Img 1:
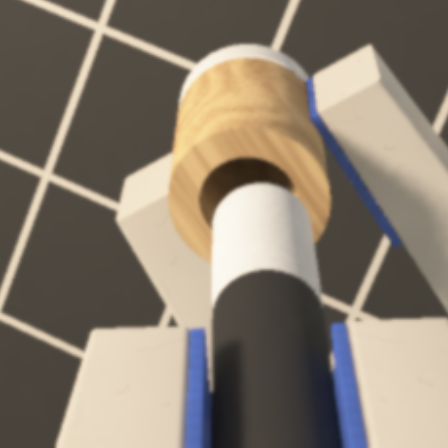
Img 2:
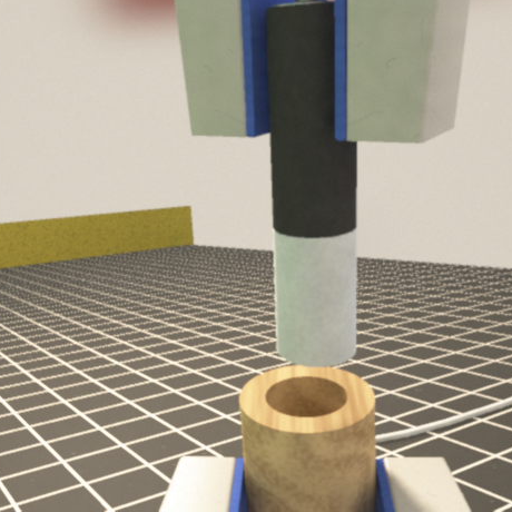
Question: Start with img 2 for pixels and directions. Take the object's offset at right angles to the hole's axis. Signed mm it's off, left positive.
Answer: -1.6 mm
